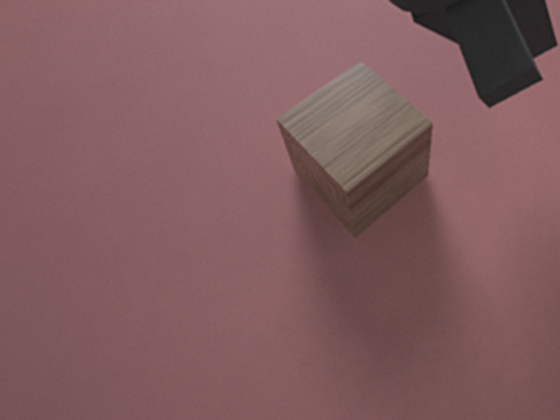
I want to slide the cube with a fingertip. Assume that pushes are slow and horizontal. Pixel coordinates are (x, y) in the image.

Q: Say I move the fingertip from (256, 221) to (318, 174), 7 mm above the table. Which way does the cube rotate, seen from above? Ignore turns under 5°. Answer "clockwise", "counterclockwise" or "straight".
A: clockwise

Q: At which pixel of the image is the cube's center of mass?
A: (358, 149)

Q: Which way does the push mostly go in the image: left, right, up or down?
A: right
